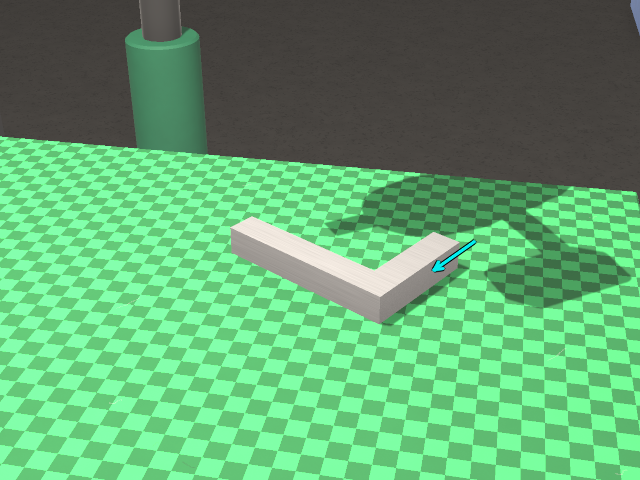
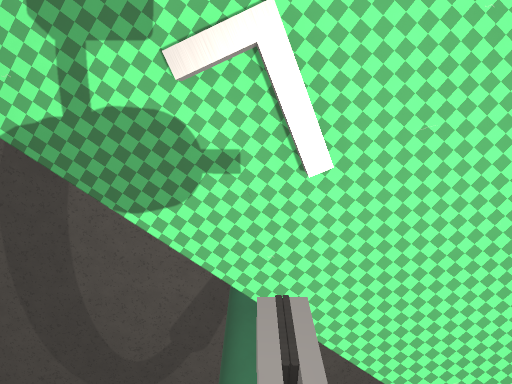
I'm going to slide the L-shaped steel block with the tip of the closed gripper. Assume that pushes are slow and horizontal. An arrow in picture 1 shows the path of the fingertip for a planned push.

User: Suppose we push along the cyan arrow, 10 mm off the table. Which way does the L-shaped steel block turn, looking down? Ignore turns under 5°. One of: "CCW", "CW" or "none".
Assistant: CW
